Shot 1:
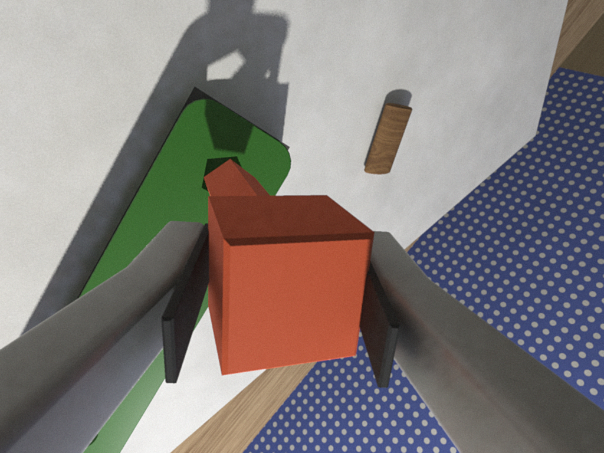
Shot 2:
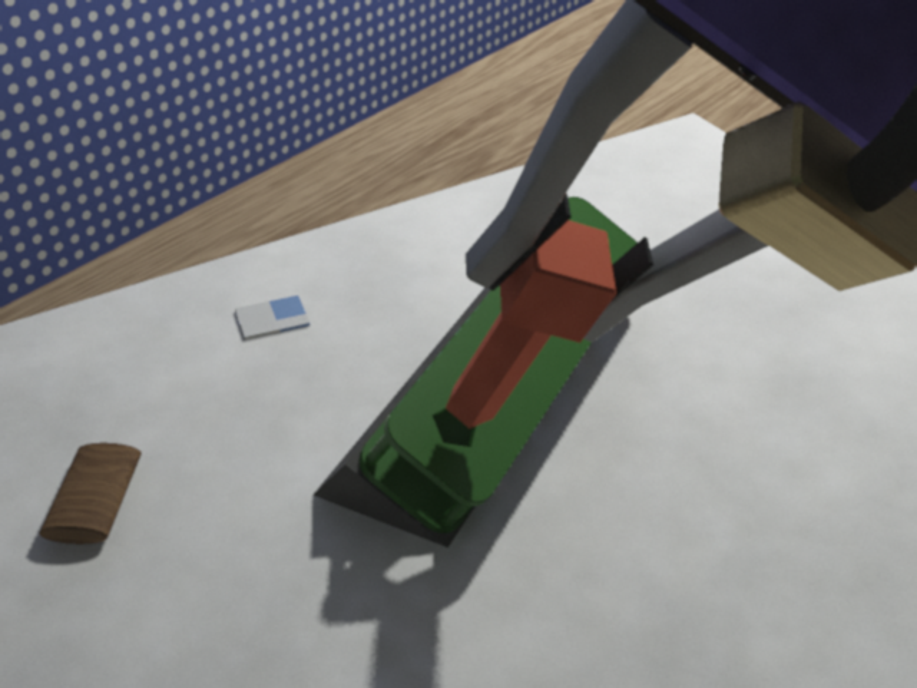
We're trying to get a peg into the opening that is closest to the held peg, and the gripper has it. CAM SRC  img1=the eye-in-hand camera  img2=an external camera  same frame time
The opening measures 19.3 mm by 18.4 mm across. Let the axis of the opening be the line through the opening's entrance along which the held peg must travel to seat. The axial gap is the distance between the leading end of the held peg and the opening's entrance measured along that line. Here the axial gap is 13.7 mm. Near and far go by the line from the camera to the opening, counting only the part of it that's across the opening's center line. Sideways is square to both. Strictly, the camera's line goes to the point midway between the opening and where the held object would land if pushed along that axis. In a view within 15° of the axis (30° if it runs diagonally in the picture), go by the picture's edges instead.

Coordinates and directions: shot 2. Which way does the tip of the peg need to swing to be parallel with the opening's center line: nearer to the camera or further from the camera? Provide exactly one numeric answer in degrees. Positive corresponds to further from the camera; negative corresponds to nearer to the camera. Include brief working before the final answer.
Tip at (469, 406)
50 mm back along its center line: (524, 322)
If it were straight, that would be at (535, 333)
The difference has a component of 2.2 px further from the camera
At about 2.02 px/mm, that's 2.2 / 2.02 = 1.1 mm
Its tail end leans asin(1.1 / 50) = 1° that way, so its tip points nearer to the camera
Answer: +1
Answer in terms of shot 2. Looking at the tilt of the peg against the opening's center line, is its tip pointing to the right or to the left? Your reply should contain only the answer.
right
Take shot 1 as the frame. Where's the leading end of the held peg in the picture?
(229, 185)
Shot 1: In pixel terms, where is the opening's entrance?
(224, 177)
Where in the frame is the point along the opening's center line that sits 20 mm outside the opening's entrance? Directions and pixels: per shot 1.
(228, 187)
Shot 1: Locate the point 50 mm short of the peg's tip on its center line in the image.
(257, 234)
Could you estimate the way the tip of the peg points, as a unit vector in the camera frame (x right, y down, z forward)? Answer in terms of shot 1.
[-0.31, -0.35, 0.88]
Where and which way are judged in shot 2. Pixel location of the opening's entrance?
(455, 426)
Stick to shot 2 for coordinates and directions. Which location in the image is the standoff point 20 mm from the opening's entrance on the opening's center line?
(479, 400)
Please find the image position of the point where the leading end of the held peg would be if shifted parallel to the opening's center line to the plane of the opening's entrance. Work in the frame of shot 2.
(453, 424)
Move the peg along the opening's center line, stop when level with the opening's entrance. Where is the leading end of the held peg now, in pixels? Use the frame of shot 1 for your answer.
(227, 179)
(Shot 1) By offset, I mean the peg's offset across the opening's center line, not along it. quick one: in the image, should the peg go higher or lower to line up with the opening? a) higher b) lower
a
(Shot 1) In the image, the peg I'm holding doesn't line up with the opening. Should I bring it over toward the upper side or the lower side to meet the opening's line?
upper
